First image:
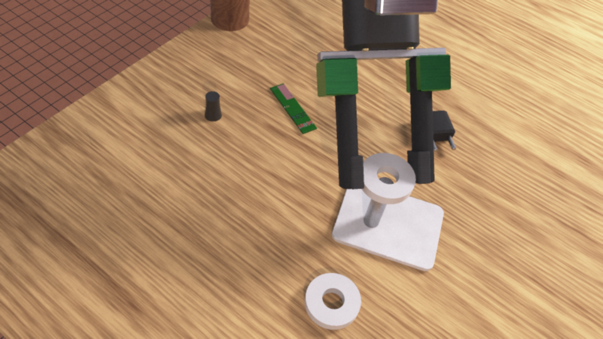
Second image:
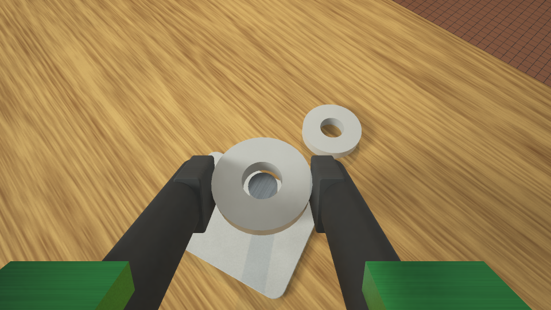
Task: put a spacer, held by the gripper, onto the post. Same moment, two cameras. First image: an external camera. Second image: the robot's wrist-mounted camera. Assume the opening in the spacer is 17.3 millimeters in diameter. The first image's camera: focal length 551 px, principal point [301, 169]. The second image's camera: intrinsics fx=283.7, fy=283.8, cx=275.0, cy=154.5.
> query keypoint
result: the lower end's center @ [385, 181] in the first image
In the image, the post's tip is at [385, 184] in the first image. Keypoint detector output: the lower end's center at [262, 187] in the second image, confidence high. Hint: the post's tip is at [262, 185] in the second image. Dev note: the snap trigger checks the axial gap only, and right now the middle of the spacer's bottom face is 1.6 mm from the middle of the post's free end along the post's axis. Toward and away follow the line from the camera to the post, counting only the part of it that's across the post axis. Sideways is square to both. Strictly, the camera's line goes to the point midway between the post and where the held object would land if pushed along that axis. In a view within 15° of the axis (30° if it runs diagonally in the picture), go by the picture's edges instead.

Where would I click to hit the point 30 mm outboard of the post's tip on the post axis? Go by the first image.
[394, 160]
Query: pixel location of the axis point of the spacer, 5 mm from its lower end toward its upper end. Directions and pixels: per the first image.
[387, 177]
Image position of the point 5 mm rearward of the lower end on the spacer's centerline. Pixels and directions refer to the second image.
[262, 183]
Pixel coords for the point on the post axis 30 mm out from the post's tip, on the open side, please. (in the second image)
[259, 154]
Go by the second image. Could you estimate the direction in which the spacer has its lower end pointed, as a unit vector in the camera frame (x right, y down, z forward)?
[0.00, 0.48, 0.88]
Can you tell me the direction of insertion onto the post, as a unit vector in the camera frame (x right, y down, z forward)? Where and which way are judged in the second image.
[0.00, 0.48, 0.88]
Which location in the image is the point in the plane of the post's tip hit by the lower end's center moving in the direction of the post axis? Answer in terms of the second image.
[262, 188]
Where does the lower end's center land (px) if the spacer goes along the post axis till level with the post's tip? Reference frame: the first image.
[385, 182]
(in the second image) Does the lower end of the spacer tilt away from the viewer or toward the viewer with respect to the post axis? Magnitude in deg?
0°
